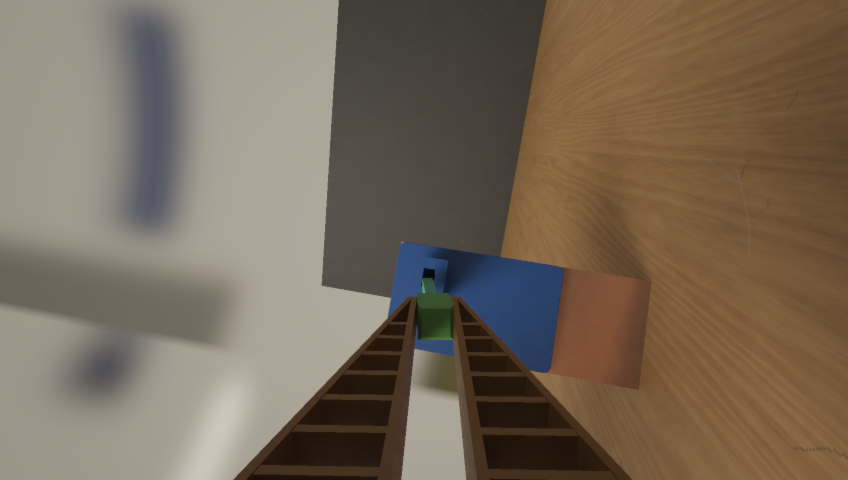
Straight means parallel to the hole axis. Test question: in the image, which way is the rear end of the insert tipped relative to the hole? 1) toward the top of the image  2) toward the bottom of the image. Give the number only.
2
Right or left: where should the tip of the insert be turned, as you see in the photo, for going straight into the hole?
right
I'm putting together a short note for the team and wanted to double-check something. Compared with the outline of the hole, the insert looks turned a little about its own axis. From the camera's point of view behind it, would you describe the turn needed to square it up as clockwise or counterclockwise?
Clockwise
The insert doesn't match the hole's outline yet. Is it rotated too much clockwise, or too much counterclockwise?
It's rotated too much counterclockwise.
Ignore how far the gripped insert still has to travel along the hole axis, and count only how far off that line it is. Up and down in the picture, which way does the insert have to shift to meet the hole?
Up
